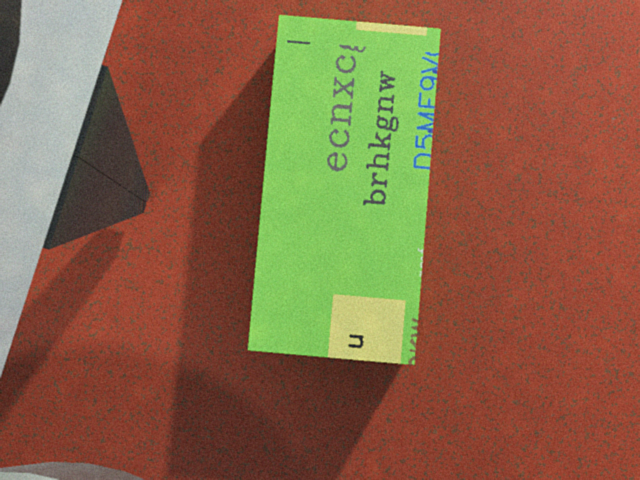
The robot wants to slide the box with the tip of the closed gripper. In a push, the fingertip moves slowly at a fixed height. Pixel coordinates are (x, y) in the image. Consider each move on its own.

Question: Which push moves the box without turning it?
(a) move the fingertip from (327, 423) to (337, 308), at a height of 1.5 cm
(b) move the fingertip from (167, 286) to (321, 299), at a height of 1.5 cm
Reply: (a)
